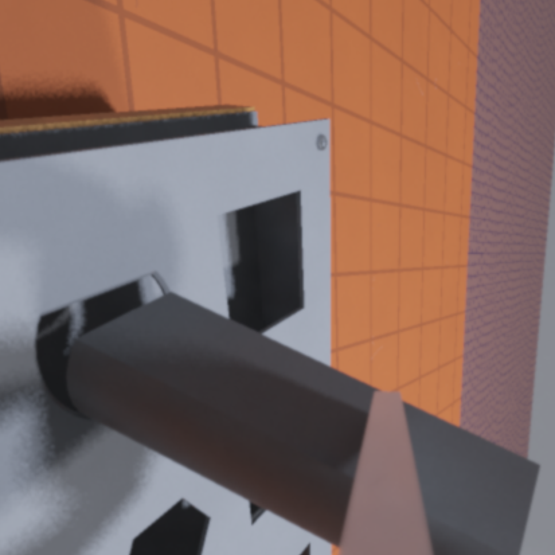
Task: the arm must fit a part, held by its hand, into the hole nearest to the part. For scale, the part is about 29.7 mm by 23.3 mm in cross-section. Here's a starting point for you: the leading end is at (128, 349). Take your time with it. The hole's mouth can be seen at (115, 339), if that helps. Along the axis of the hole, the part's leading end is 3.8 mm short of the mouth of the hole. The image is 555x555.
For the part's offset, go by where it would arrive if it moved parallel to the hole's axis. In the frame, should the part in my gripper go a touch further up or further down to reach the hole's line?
up

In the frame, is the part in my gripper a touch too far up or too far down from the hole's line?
down

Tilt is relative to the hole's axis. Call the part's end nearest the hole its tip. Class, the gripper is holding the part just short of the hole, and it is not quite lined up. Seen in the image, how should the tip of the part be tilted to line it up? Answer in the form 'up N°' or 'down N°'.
down 8°

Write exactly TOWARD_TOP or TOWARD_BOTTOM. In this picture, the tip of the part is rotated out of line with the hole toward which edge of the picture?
TOWARD_TOP

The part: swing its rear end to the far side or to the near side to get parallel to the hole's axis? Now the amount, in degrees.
near side, 12°

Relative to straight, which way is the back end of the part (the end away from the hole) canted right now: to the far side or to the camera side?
Far side

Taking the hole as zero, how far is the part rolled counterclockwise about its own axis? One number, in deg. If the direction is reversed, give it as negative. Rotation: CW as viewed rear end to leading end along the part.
0

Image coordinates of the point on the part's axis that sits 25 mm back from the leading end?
(237, 403)

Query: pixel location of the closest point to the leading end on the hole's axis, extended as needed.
(129, 344)

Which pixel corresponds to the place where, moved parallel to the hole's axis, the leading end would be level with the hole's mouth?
(114, 345)
